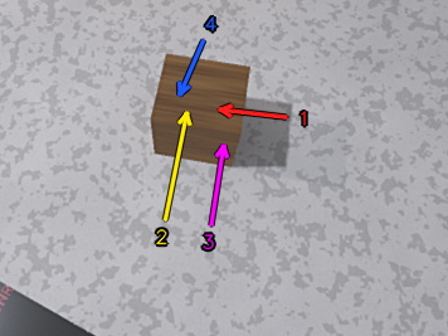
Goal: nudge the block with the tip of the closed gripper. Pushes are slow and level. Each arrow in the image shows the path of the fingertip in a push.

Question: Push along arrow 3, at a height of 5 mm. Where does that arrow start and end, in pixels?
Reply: From (211, 224) to (223, 146)

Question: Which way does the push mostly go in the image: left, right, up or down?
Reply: up

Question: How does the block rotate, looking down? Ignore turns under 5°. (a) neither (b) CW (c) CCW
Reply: c
